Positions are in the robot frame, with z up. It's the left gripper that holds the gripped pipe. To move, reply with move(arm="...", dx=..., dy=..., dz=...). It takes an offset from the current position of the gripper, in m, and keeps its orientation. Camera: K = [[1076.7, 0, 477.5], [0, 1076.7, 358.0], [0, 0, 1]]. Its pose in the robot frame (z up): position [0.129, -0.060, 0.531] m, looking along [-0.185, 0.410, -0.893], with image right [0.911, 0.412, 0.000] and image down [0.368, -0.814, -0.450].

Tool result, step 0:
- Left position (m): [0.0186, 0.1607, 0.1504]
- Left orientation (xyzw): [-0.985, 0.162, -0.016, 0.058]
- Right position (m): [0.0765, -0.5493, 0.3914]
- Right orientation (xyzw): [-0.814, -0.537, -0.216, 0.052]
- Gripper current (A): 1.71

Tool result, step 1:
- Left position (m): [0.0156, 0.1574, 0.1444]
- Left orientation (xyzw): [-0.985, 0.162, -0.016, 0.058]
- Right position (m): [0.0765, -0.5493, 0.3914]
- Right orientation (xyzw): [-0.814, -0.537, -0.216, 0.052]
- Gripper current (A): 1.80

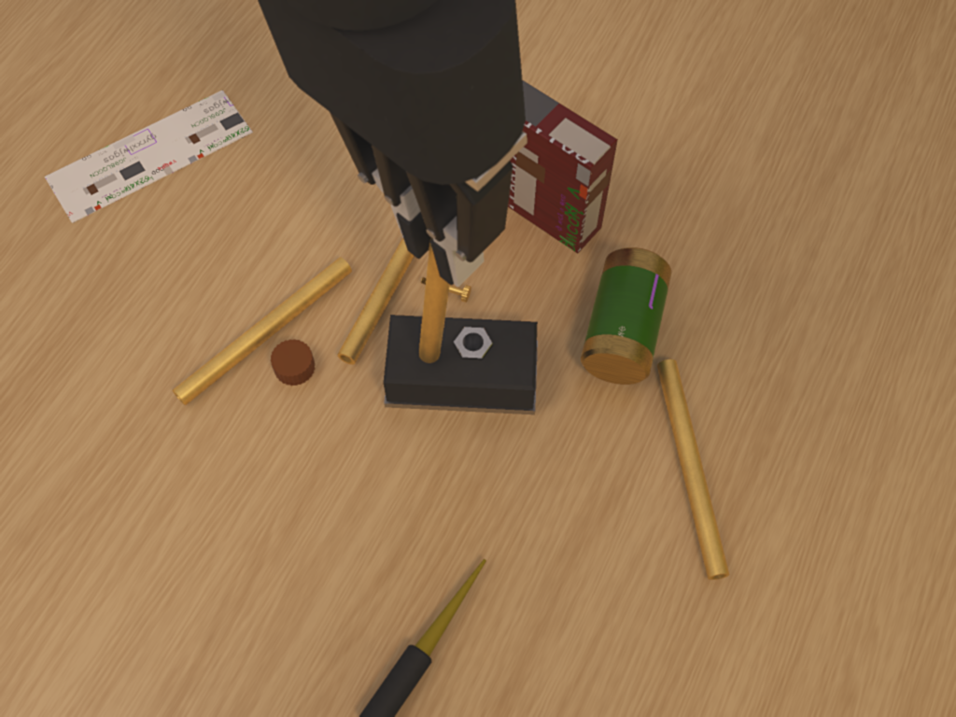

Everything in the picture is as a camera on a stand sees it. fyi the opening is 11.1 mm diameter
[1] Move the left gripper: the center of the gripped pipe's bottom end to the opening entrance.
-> move(arm="left", dx=0.0172, dy=0.0167, dz=-0.0027)
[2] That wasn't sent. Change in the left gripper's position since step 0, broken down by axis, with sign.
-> [-0.0030, -0.0033, -0.0060]
